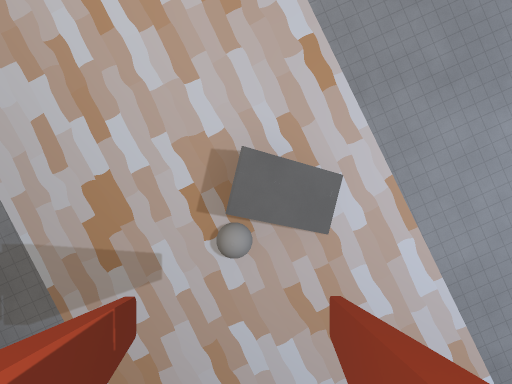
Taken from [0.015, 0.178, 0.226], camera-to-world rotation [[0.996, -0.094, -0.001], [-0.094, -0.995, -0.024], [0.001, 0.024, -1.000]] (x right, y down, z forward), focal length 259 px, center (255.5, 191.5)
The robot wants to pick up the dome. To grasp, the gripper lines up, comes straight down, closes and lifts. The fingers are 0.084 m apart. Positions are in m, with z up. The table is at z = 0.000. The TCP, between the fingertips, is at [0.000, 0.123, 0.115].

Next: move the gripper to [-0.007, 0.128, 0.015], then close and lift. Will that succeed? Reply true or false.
false

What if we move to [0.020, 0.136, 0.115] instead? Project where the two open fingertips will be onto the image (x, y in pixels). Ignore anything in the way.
[179, 281] and [373, 280]

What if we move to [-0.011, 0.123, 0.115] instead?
[111, 318] and [304, 317]

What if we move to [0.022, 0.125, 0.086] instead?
[200, 281] and [354, 280]

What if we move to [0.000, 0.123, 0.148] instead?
[86, 371] and [360, 370]
